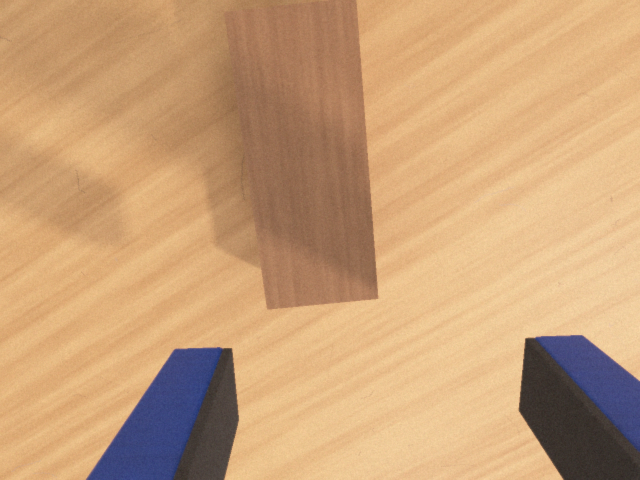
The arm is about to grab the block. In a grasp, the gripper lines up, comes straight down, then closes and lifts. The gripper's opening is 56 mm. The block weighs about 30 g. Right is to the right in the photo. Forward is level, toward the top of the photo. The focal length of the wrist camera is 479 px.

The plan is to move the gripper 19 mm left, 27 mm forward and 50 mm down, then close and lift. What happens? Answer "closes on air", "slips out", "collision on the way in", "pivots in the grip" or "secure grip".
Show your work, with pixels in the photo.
Open fingertips: (194, 199) and (392, 192)
Their height above the table: 4 mm
Way in: clear.
The fingers overlap it by 20 mm from their tips.
Width at the pads: 28 mm
Once gripped, the pads press on it head-on.
Weight: about 30 g
Center of mass: (308, 161), 11 mm horizontally from the middle of where it's gripped
The pads can hold that.
Answer: secure grip

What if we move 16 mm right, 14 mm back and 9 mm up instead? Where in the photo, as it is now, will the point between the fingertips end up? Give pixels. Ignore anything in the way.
(467, 470)

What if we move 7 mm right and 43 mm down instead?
(383, 294)

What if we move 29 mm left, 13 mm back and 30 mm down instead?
(252, 358)
